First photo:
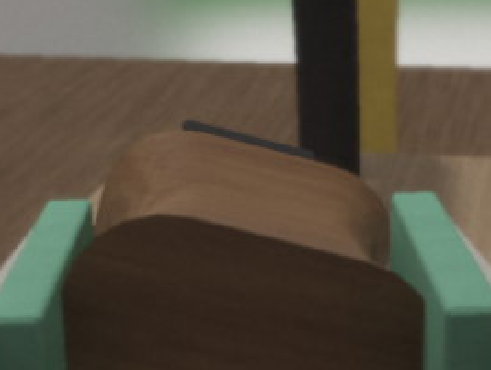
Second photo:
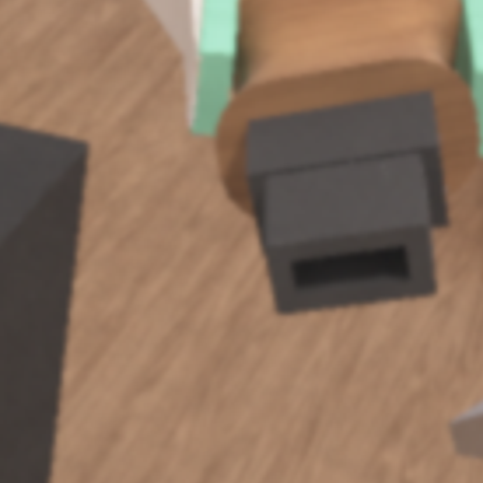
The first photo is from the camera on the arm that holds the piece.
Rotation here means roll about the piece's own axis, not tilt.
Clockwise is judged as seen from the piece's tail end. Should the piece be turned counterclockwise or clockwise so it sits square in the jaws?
Counterclockwise
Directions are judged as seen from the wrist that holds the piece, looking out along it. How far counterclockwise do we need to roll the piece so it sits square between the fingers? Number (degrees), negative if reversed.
+16
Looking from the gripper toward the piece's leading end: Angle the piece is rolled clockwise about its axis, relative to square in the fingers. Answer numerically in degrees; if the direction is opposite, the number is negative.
+16
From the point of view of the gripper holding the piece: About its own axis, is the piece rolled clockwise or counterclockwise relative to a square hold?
Clockwise
